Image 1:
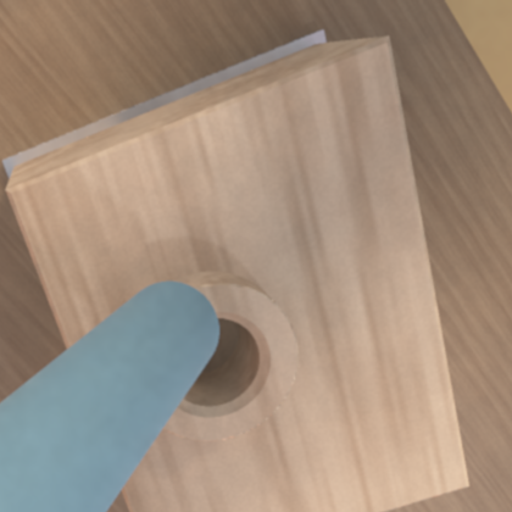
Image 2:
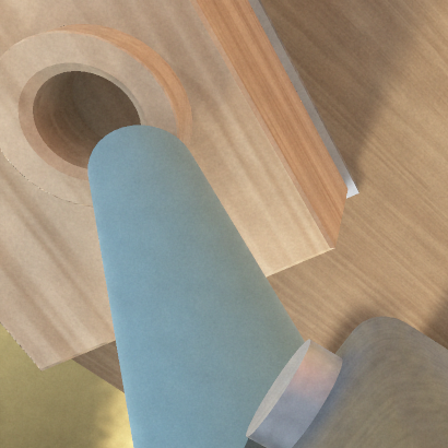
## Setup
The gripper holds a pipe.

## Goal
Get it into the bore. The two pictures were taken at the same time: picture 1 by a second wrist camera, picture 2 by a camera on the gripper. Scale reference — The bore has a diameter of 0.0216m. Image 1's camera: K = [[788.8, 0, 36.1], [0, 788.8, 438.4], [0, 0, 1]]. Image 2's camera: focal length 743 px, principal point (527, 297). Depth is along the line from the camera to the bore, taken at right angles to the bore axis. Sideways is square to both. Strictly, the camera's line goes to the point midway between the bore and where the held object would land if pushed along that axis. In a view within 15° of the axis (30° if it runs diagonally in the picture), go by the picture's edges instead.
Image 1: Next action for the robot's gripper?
Swing the pipe's tail end 18° to the right and 12° away from the viewer, pivoting on its tip. Move the pipe 4.9 mm to the right and 14.5 mm away from the viewer. Then guide it straight in.
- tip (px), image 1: (170, 329)
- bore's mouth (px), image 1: (214, 366)
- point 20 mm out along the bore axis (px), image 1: (232, 399)
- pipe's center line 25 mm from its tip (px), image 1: (138, 363)
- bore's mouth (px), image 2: (84, 124)
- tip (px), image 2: (144, 173)
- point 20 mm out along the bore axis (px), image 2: (44, 148)
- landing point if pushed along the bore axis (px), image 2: (151, 167)
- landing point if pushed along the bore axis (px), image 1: (166, 323)

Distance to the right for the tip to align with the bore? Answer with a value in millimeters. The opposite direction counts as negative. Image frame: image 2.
-11.5

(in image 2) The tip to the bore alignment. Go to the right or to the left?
left
